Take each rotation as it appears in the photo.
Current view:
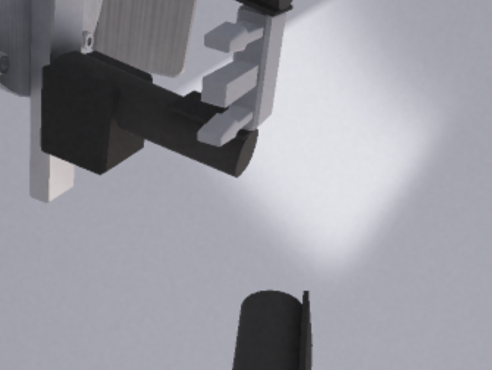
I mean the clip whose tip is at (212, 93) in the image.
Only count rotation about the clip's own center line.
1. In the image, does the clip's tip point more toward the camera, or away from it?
toward
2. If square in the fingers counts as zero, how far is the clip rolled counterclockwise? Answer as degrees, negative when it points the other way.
7.2
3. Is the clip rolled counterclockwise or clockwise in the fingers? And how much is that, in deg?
counterclockwise, 7.2°
